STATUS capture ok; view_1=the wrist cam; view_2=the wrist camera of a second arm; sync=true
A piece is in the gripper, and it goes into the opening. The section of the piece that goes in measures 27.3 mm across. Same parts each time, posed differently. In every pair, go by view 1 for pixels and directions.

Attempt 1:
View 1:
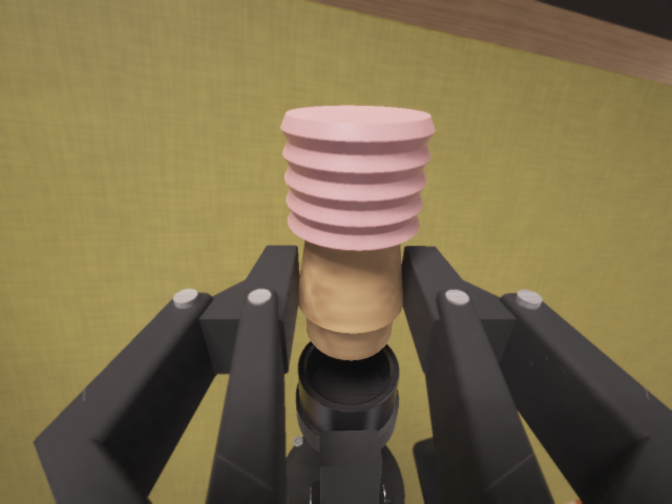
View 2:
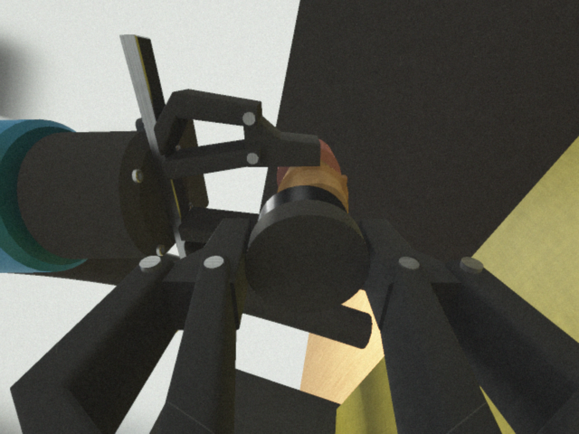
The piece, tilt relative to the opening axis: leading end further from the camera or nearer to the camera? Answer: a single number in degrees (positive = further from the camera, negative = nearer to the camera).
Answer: 0
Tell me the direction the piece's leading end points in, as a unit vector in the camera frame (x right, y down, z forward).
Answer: [-0.01, 0.86, 0.51]

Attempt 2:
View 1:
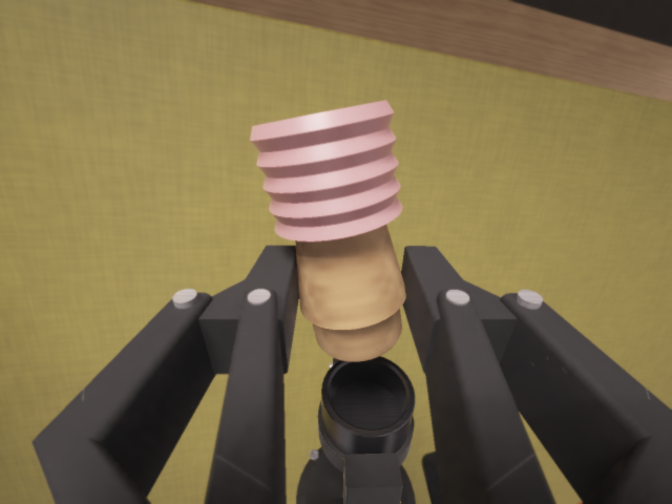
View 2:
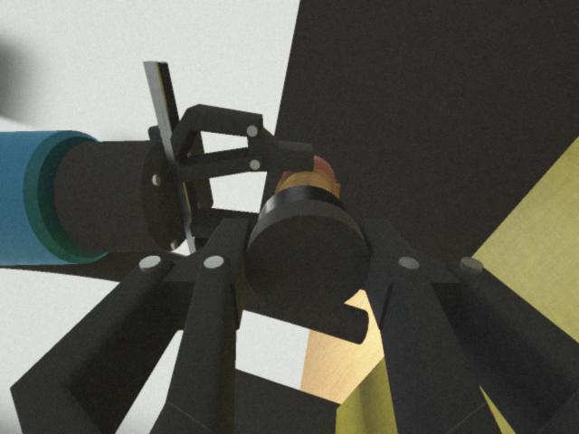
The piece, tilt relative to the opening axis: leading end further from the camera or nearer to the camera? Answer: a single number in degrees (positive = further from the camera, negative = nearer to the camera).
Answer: -4
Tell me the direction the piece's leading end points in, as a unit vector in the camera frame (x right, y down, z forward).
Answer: [0.17, 0.90, 0.41]

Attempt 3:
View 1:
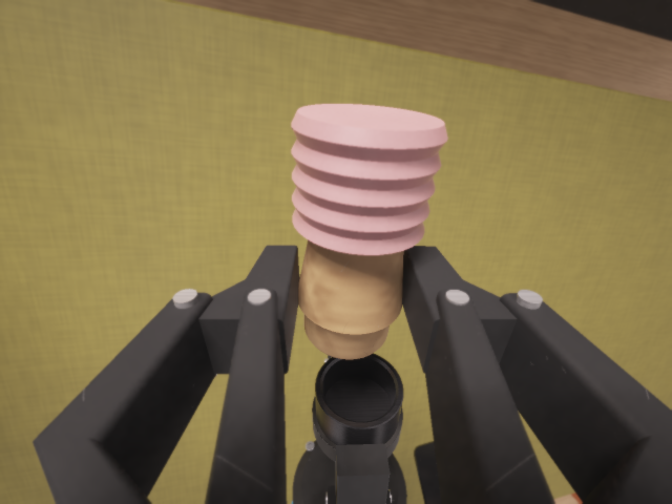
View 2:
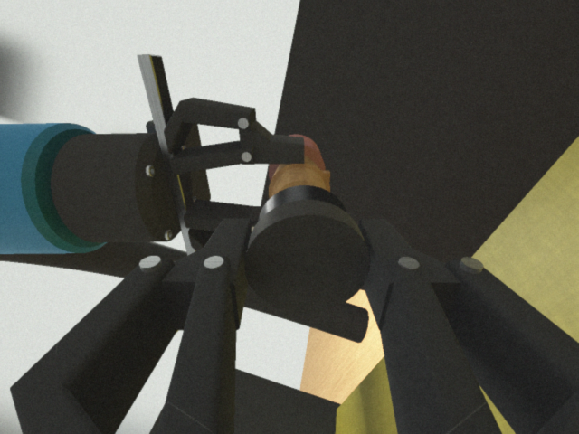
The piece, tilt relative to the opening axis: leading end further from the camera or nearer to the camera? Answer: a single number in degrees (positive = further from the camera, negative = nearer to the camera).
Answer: 1
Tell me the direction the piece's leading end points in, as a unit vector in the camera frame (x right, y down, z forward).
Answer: [-0.07, 0.84, 0.54]

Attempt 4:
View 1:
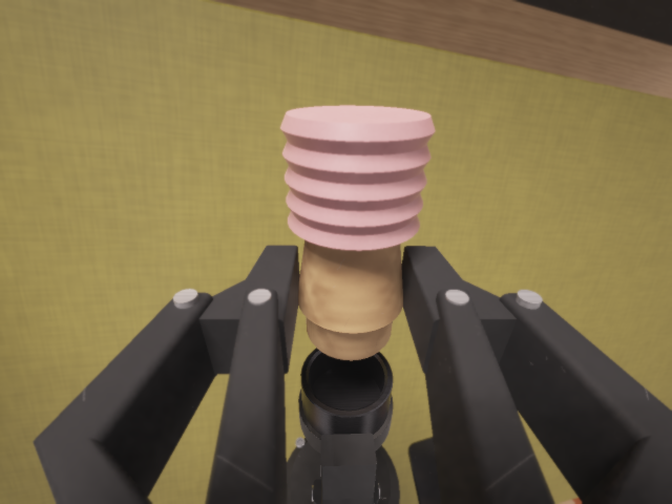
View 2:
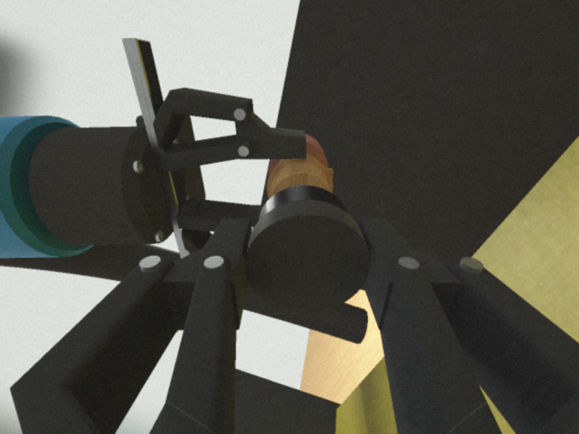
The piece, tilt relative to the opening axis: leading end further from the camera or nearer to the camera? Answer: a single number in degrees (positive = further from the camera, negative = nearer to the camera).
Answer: 0
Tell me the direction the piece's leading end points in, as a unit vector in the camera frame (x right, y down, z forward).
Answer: [-0.01, 0.86, 0.51]

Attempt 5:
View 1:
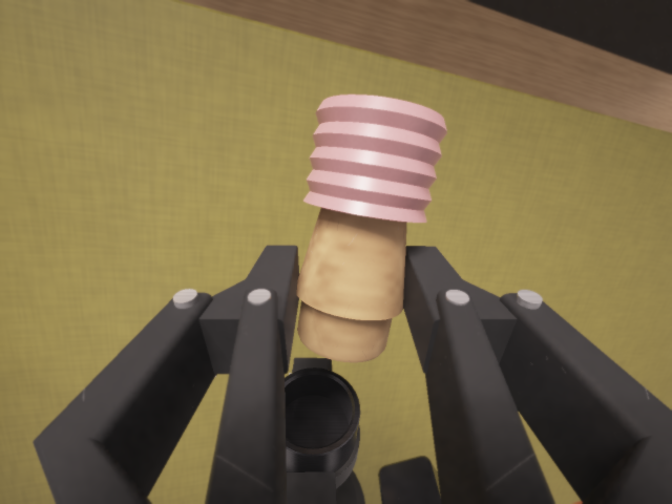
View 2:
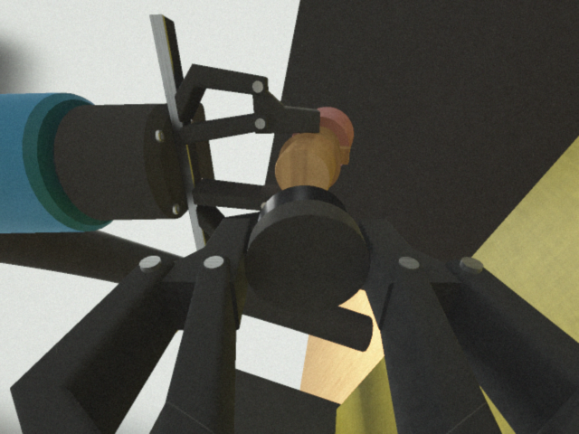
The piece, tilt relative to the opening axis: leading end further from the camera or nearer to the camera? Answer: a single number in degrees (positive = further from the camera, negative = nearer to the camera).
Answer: -18
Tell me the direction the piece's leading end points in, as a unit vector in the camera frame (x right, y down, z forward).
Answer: [-0.16, 0.96, 0.22]
